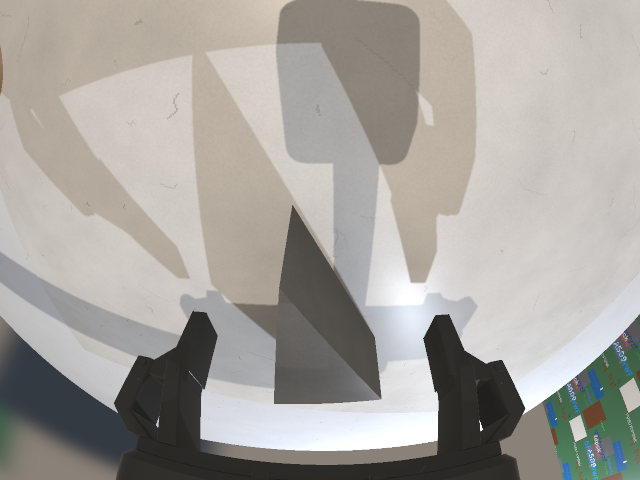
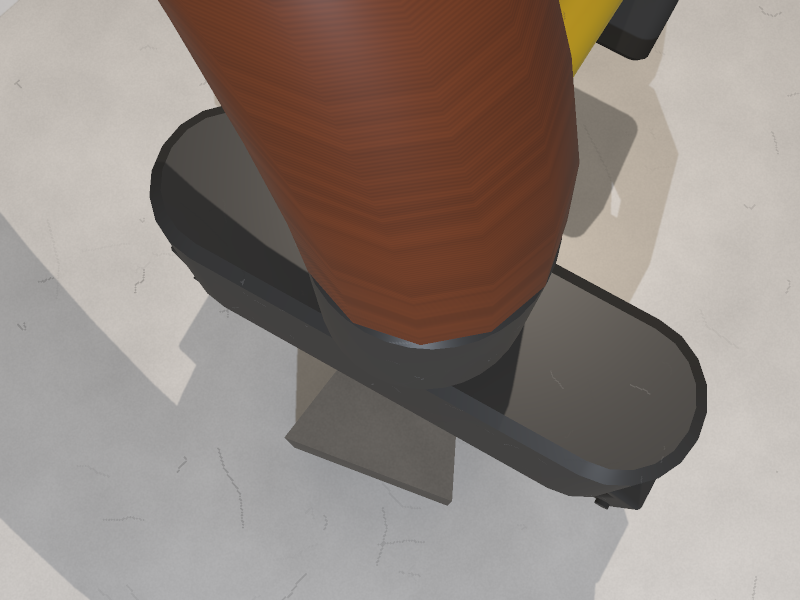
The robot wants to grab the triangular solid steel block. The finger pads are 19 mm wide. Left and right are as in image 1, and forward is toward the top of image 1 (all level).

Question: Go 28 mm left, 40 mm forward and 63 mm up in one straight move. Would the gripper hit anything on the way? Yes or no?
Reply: No
